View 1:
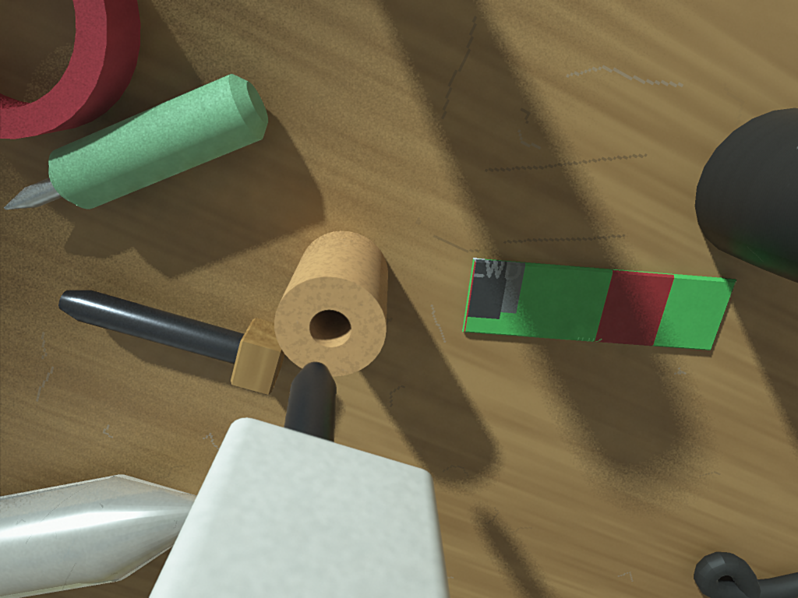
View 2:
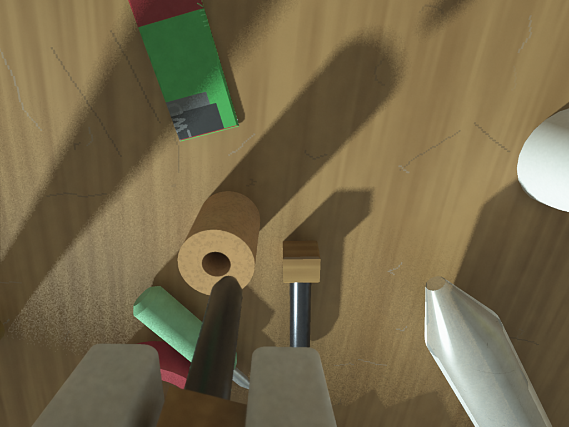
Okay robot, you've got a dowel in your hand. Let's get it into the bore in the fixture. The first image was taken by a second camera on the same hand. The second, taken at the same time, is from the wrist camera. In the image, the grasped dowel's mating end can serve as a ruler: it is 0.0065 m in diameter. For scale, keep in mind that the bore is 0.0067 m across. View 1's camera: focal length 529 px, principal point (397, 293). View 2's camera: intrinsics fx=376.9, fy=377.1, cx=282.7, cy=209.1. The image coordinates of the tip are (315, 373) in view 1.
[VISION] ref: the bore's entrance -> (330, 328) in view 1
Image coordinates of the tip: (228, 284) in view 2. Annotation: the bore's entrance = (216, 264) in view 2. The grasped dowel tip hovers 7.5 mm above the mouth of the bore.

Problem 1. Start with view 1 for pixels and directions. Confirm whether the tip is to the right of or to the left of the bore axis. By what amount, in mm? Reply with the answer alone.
Left, 0.5 mm

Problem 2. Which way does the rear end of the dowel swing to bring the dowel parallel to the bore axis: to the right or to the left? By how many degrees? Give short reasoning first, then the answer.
Tip at (315, 373)
10 mm back along its center line: (310, 417)
If it were straight, that would be at (304, 413)
The difference has a component of 6.5 px to the right
At about 7.66 px/mm, that's 6.5 / 7.66 = 0.8 mm
Its rear end leans asin(0.8 / 10) = 5° that way, so its tip points to the left
=> Left, 5°

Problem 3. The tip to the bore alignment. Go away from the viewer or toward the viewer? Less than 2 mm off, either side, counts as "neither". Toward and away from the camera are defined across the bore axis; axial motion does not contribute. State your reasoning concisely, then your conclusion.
View 1: tip at (315, 373), bore at (330, 328)
View 2: tip at (228, 284), bore at (216, 264)
Let g be the gap along the axis, d the offset away from view 1's camera, and s the offset to the right in view 1
s ≈ -0.5 mm
In view 1 it looks 6.9 mm out along the axis: 0.47 g + 0.88 d + 0.01 s = 6.9
In view 2 it looks 3.3 mm out along the axis: 0.54 g - 0.31 d - 0.78 s = 3.3
Solving: g = 7.6 mm, d = 3.8 mm
=> Toward

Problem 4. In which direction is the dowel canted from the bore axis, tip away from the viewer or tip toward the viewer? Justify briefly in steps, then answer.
Tip at (315, 373)
10 mm back along its center line: (310, 417)
If it were straight, that would be at (304, 413)
The difference has a component of 2.4 px away from the viewer
At about 6.27 px/mm, that's 2.4 / 6.27 = 0.4 mm
Its rear end leans asin(0.4 / 10) = 2° that way, so its tip points toward the viewer
=> Toward
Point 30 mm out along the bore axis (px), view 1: (298, 456)
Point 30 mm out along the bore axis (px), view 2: (185, 365)
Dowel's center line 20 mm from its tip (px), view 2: (216, 345)
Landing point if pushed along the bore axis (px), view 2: (233, 265)
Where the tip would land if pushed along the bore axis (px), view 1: (321, 348)

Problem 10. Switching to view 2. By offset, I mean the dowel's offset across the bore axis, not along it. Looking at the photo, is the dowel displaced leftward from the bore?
No
